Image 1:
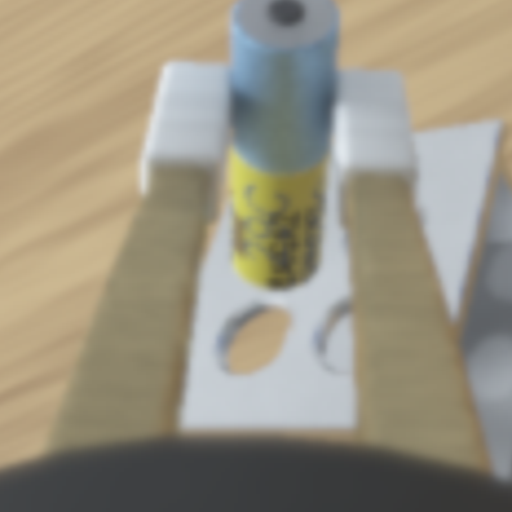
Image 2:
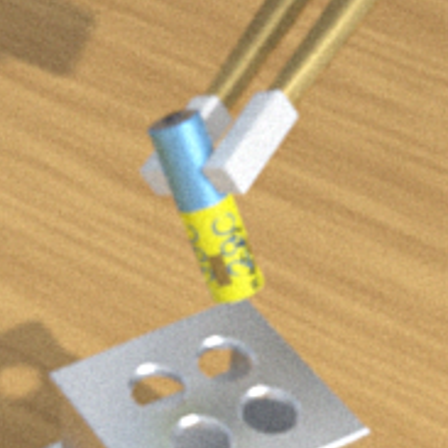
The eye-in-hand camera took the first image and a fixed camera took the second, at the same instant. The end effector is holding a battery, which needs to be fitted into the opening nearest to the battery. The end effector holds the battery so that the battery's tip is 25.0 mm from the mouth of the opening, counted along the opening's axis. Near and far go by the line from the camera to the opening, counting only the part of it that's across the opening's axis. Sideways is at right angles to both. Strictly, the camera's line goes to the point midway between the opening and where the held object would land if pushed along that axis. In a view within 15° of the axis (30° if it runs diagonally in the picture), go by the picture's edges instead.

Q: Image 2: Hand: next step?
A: Swing the battery's top 25.0° to the right and 21.0° nearer to the camera, pivoting on its tip. Move the battery 2 mm to the left and 1 mm nearer to the camera. Then push it straight in.
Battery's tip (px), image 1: [276, 257]
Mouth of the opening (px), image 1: [354, 330]
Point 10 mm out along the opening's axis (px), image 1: [326, 298]
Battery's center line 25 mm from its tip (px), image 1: [281, 147]
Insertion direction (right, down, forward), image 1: [0.53, 0.64, 0.55]
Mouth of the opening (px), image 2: [225, 359]
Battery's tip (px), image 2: [238, 291]
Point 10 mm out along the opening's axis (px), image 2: [227, 333]
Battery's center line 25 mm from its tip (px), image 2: [206, 206]
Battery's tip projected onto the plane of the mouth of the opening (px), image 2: [231, 357]
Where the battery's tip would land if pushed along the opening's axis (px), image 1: [351, 339]
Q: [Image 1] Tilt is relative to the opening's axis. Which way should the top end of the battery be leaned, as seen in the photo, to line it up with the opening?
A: Left
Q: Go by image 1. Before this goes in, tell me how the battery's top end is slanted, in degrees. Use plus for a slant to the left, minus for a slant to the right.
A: -26.1°
